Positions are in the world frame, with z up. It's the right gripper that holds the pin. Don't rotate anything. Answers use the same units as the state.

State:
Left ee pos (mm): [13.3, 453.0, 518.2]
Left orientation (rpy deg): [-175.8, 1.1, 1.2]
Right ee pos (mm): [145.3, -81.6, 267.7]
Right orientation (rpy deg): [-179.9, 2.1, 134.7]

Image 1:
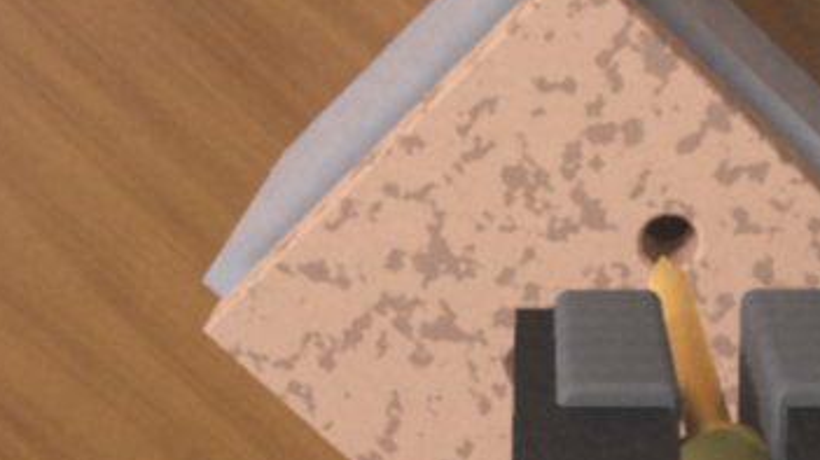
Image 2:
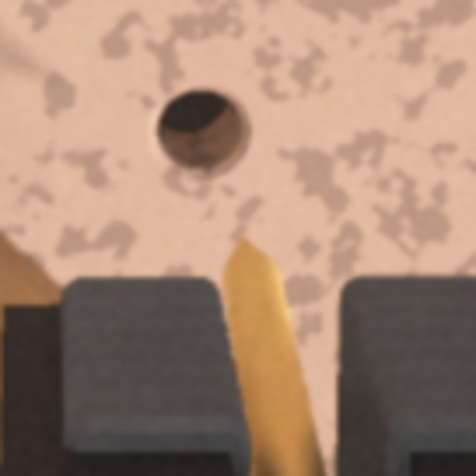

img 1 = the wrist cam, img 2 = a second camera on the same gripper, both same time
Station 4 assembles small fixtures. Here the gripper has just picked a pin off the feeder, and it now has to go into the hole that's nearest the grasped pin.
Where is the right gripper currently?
[145.3, -81.6, 267.7]

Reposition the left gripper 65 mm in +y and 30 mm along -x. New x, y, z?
[-16.7, 518.0, 518.2]
